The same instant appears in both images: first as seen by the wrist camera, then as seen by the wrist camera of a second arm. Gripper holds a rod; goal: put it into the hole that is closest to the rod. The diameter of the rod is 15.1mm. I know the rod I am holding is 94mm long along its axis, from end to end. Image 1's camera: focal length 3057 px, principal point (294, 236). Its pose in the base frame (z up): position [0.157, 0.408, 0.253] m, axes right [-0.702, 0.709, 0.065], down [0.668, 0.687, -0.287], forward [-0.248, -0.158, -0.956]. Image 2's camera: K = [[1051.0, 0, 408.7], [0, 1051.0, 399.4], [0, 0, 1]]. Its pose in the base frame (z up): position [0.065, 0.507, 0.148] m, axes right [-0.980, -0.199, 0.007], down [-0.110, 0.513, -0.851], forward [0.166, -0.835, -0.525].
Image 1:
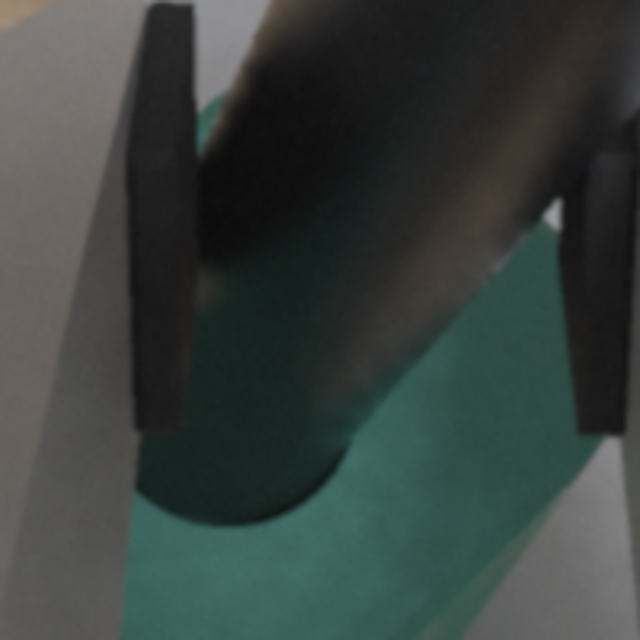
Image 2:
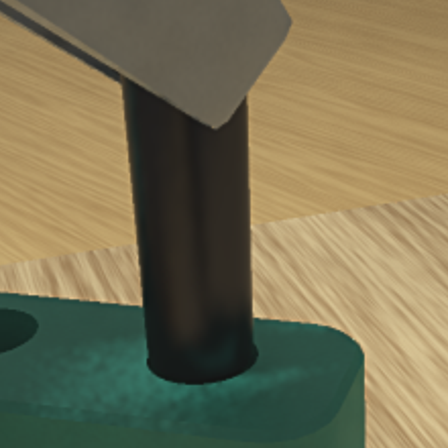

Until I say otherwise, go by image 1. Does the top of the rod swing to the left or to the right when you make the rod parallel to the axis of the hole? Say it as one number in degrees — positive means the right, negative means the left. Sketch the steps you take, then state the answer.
Tip at (224, 395)
50 mm back along its center line: (394, 133)
If it were straight, that would be at (272, 129)
The difference has a component of 122.8 px to the right
At about 22.31 px/mm, that's 122.8 / 22.31 = 5.5 mm
Its top leans asin(5.5 / 50) = 6° that way, so its tip points to the left
So: -6
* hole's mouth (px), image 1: (227, 398)
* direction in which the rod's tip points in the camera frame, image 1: [-0.17, 0.28, 0.94]
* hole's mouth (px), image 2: (202, 356)
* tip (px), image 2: (201, 350)
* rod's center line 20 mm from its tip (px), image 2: (193, 225)
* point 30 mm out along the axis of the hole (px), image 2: (180, 155)
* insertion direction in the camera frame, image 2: [-0.01, 0.85, 0.52]
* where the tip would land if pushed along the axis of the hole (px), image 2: (201, 355)
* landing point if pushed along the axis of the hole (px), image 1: (223, 399)
